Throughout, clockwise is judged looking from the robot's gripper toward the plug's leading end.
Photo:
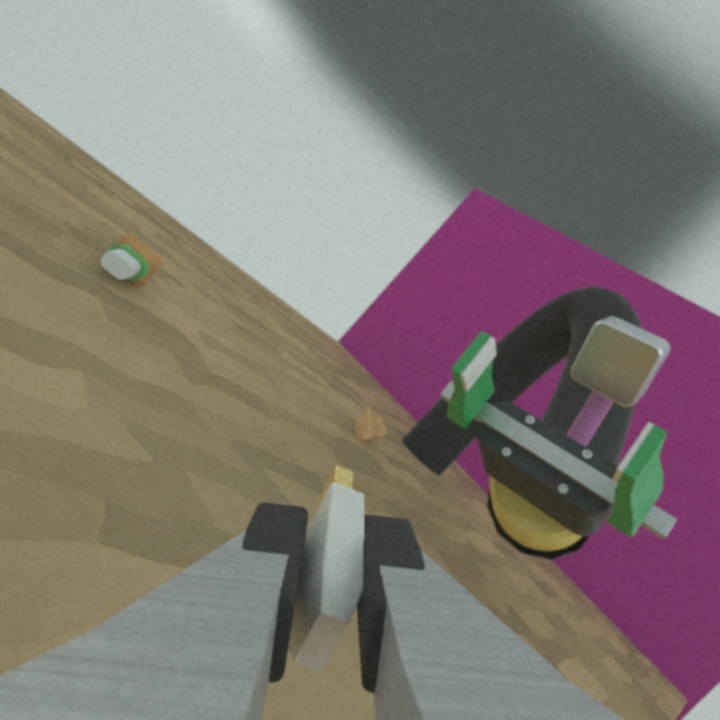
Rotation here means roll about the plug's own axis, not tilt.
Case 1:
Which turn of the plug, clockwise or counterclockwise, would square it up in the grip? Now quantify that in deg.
Counterclockwise, 16.9°
